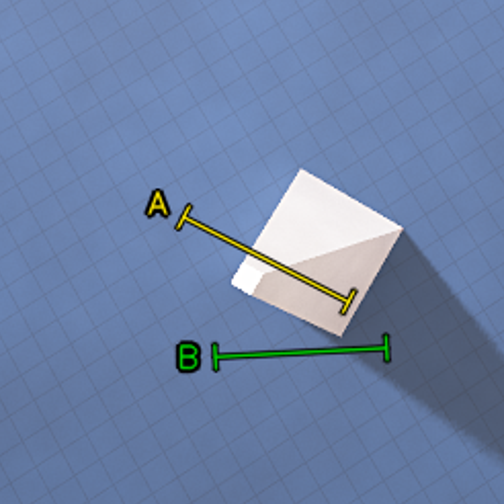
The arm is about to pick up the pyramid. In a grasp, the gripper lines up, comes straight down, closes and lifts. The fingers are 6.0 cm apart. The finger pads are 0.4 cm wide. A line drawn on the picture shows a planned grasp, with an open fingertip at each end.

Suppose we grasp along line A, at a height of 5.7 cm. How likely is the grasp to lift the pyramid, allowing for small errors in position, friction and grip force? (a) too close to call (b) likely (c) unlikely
b
